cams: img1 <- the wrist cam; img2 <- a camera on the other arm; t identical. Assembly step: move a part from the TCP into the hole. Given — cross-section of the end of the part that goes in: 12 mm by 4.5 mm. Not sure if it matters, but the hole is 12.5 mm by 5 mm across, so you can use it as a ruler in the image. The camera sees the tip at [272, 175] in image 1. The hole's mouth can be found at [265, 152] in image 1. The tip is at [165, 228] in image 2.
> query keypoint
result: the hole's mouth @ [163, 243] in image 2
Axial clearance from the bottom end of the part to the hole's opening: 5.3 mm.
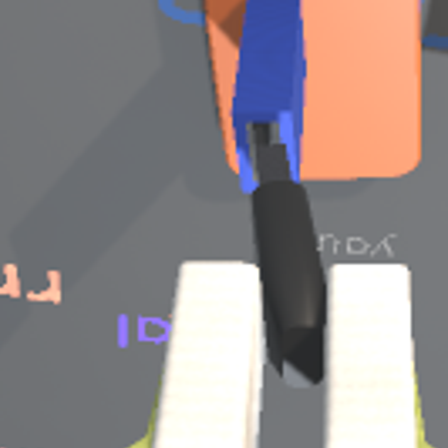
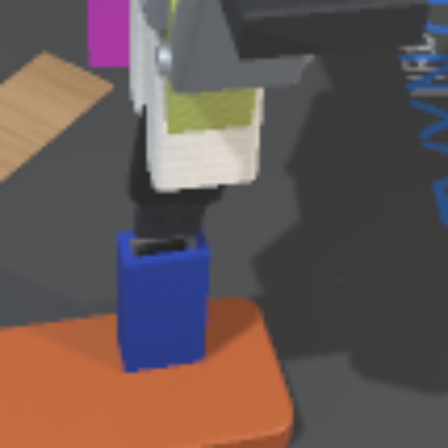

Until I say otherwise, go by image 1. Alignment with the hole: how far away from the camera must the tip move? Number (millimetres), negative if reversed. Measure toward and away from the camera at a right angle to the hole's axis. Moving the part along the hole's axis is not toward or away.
0
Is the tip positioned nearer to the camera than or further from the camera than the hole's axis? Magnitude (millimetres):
0 mm
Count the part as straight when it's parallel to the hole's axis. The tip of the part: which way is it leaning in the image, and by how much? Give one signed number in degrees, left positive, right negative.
8°
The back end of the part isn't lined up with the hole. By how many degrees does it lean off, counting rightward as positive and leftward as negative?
+8°
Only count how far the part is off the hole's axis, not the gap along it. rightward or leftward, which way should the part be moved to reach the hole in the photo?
leftward
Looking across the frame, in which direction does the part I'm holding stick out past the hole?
To the right.
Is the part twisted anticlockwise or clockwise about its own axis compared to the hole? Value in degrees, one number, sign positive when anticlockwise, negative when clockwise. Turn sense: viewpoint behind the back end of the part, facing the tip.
-2
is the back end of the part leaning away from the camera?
no
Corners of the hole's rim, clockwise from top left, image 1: [245, 122], [278, 121], [285, 182], [253, 182]
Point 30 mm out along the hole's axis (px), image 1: [252, 300]
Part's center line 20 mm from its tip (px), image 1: [286, 263]
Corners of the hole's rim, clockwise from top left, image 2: [128, 238], [192, 230], [198, 248], [133, 257]
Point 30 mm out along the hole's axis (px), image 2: [166, 124]
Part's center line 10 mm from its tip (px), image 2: [173, 196]
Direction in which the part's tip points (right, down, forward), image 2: [-0.08, 0.65, 0.76]
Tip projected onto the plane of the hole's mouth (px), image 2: [165, 248]
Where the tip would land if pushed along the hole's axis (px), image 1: [274, 152]
